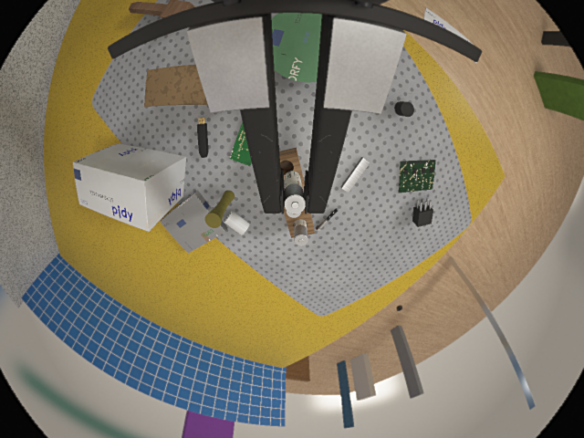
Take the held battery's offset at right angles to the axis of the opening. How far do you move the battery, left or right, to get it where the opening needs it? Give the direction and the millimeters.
6.4 mm left
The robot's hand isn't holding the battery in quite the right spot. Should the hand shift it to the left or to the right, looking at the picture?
It should shift it to the left.
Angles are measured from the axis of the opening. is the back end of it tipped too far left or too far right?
right
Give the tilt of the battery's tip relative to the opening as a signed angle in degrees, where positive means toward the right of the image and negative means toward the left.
-2°
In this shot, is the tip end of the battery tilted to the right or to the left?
It's tilted to the left.
